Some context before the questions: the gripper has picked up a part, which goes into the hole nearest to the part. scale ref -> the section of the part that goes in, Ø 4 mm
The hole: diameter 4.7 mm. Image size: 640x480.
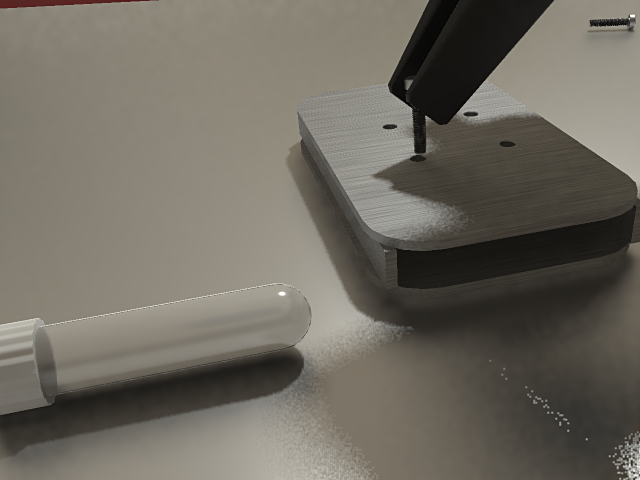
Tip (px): [420, 151]
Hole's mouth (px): [418, 158]
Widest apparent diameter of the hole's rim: 16 px
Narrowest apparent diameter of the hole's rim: 6 px
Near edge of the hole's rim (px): [418, 161]
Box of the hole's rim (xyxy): [410, 155, 425, 161]
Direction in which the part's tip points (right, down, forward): [0.10, 0.89, 0.44]
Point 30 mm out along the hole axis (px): [416, 60]
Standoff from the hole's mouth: 2 mm
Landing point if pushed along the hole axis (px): [420, 157]

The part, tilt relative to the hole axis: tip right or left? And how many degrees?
Right, 2°

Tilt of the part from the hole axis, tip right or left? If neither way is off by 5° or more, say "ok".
ok

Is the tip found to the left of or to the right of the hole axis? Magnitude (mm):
Right, 1 mm

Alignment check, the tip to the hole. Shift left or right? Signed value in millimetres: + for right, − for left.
-1

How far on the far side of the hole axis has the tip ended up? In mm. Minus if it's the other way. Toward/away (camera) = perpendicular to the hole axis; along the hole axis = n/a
0

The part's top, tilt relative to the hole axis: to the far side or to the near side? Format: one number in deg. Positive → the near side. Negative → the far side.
-3
